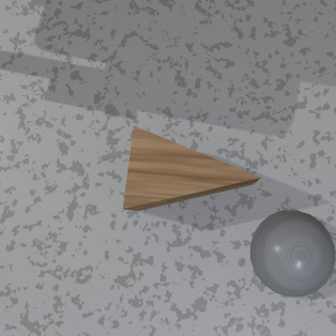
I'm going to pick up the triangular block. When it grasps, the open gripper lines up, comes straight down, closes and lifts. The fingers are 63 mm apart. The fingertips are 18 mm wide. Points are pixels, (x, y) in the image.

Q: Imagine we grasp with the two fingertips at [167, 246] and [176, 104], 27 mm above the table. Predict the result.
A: It's held firmly, and lifts cleanly.
